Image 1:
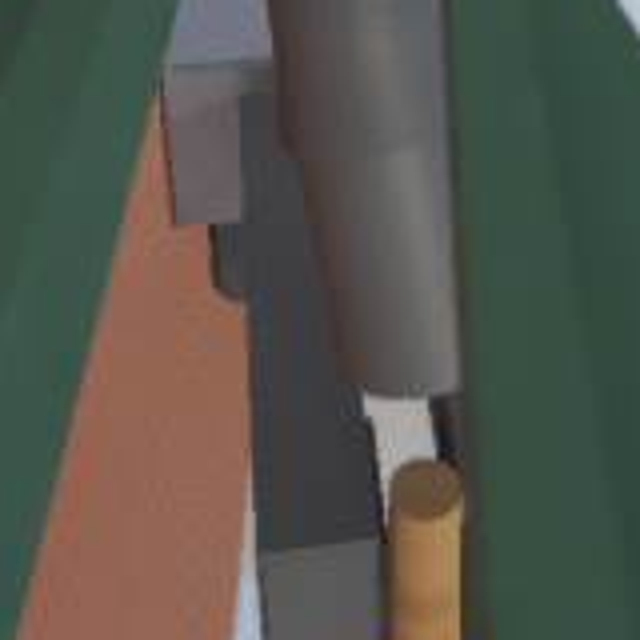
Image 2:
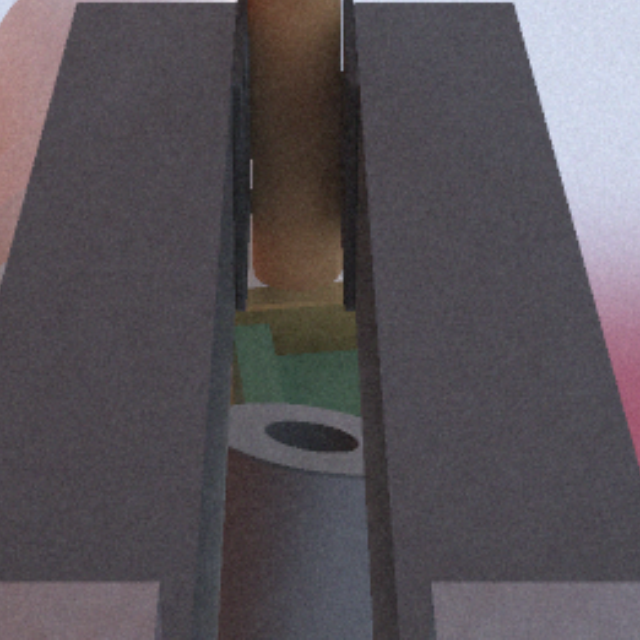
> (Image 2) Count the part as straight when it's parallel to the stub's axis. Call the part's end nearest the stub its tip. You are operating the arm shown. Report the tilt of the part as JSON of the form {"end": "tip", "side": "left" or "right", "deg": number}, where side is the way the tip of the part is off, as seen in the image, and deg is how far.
{"end": "tip", "side": "right", "deg": 9}
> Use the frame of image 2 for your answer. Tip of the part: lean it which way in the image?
Left
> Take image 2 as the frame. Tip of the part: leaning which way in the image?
Right
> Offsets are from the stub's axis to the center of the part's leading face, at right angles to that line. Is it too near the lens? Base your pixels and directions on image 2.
Yes
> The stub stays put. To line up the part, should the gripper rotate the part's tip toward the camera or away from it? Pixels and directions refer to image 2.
Rotate the tip 17° toward the camera.
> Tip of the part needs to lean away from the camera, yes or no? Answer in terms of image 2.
No
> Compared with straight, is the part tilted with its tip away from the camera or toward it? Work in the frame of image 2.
It's tilted with its tip away from the camera.
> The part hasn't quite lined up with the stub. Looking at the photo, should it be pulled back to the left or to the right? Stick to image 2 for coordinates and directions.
It should be pulled back to the left.
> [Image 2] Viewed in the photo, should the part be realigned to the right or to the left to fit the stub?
Left
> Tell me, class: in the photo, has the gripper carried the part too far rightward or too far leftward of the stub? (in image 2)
It has carried it too far rightward.
